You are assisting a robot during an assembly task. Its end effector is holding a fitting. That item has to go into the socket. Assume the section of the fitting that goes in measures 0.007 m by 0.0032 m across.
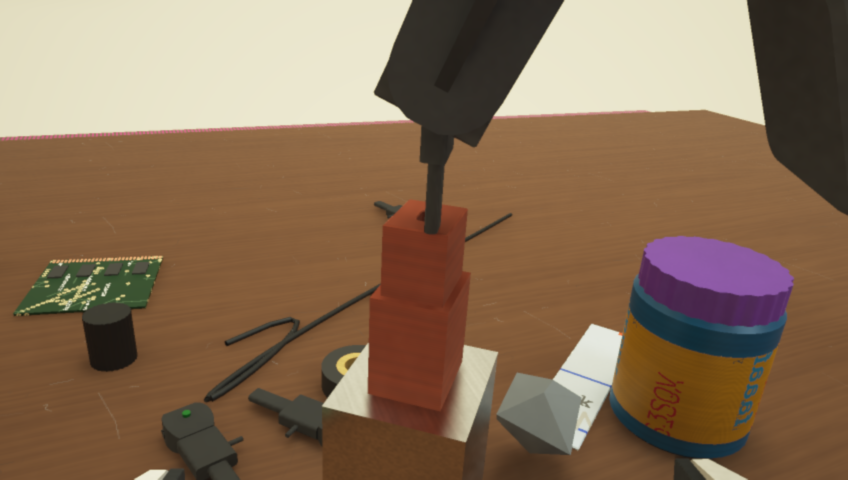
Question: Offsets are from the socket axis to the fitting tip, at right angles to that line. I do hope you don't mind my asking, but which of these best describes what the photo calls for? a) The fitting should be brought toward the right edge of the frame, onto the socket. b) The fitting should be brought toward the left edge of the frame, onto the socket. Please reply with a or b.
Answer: b

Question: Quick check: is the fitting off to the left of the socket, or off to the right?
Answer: It's off to the right.

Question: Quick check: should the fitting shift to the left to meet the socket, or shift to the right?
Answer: It should shift to the left.

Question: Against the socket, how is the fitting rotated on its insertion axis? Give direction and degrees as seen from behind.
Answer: Anticlockwise 7°

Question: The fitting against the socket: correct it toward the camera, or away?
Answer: away

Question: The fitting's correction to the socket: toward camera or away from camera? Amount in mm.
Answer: Away from camera, 9.1 mm.

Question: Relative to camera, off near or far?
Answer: Near
